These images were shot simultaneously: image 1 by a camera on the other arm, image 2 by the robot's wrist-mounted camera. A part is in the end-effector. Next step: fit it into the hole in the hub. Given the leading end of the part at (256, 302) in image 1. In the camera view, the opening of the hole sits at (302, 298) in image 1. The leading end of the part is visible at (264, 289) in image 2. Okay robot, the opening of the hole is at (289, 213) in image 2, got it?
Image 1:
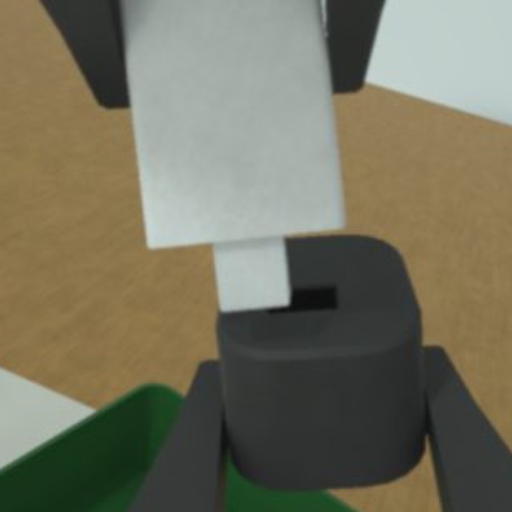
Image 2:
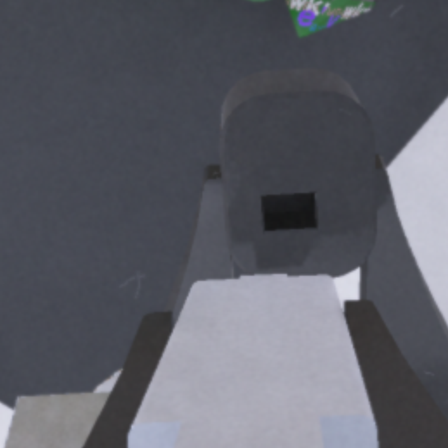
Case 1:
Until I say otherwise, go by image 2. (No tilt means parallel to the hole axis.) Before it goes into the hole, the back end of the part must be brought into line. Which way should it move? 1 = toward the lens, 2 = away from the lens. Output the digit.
2
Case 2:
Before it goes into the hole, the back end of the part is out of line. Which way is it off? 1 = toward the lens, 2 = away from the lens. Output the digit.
1
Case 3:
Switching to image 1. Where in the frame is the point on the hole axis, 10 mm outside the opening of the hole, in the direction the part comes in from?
(295, 214)
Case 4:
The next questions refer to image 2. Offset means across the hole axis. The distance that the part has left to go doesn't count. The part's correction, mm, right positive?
4.8 mm
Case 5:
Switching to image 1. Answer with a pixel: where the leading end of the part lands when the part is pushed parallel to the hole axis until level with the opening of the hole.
(260, 346)
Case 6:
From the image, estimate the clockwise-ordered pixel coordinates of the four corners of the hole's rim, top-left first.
(269, 289), (334, 284), (337, 307), (268, 312)
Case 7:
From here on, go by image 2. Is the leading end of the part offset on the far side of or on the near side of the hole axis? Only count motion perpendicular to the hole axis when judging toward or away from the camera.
Far side
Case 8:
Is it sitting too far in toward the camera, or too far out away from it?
Too far out away from it
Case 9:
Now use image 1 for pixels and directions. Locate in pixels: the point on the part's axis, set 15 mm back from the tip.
(239, 150)
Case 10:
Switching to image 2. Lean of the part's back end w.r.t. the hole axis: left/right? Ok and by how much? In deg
1° left
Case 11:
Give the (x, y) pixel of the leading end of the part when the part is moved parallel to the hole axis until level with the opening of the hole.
(263, 274)
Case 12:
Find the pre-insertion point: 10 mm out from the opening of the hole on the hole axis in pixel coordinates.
(294, 242)
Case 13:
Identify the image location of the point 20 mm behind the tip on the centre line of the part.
(261, 334)
